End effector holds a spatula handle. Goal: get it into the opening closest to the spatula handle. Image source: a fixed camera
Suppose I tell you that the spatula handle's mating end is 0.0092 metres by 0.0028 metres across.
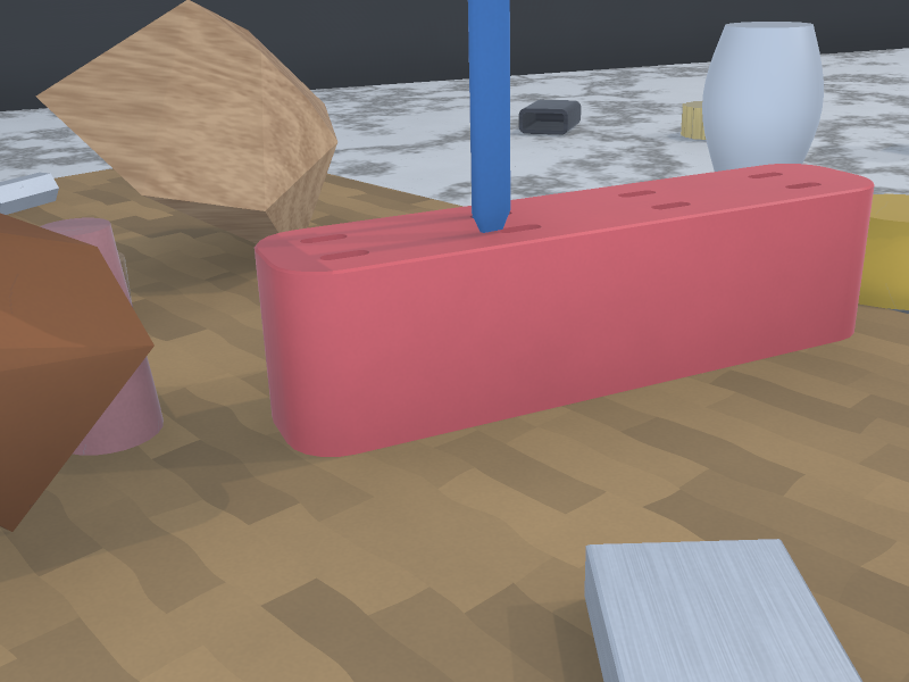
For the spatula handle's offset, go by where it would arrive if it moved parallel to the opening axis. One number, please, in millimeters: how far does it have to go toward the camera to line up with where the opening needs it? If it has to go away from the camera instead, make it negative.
-3.4 mm

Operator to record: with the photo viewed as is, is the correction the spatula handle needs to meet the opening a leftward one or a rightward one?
Rightward
